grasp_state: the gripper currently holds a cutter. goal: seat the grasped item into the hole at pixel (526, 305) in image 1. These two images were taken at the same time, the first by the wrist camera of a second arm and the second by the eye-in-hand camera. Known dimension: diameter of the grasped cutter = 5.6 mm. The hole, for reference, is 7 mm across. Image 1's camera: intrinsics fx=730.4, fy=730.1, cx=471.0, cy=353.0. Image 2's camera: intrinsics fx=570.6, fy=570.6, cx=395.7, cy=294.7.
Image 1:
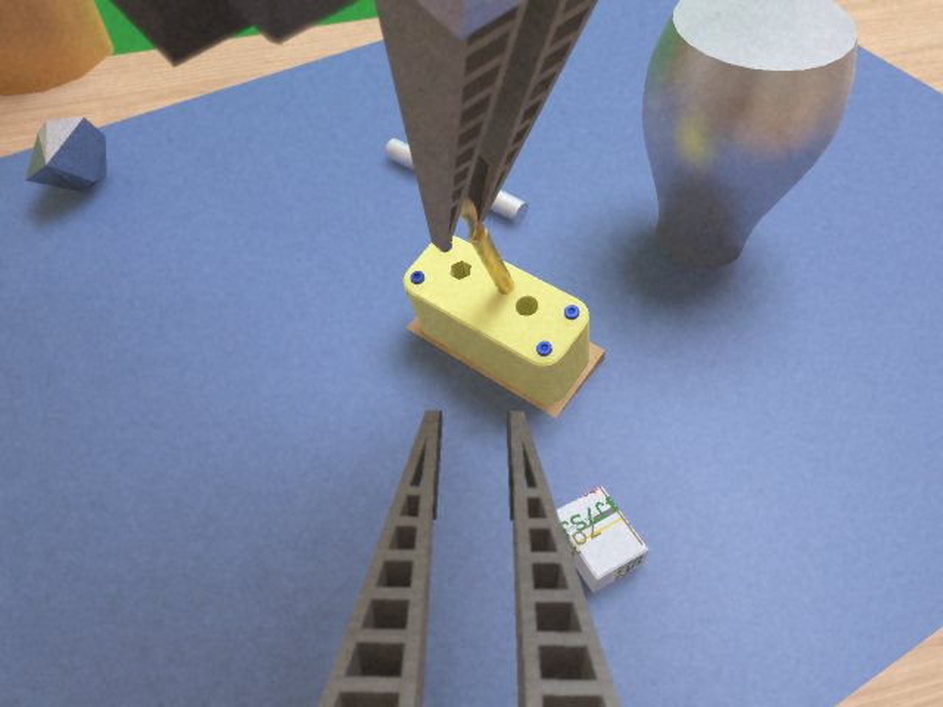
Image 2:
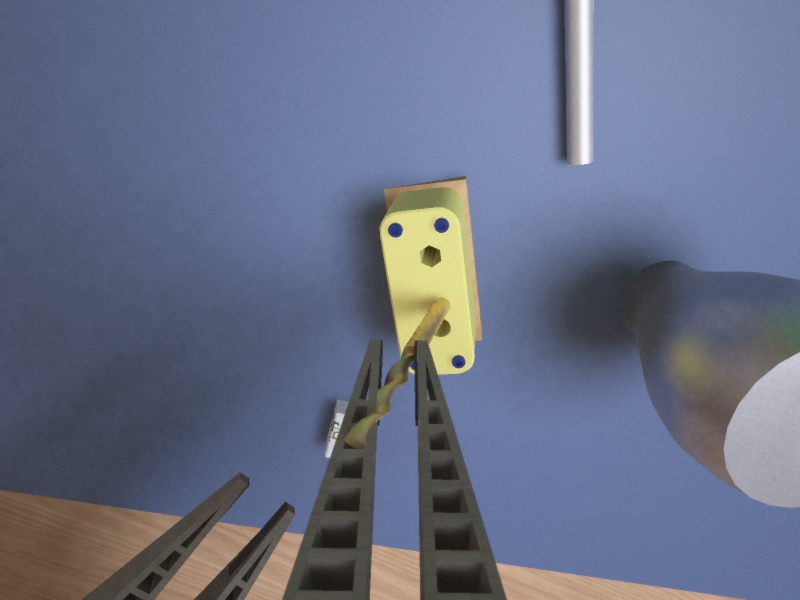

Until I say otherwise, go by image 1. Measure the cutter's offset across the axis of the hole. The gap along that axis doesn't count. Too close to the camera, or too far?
Too far.
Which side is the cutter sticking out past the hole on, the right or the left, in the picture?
left
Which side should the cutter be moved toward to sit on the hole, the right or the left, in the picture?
right
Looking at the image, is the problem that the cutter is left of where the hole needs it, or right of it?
It's left of it.
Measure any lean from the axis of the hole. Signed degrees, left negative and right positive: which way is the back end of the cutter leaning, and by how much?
-8.3°
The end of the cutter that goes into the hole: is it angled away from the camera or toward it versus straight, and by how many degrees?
Away from the camera, 6.1°
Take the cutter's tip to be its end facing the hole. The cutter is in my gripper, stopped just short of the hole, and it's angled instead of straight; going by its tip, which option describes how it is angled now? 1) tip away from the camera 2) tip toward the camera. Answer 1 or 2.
1
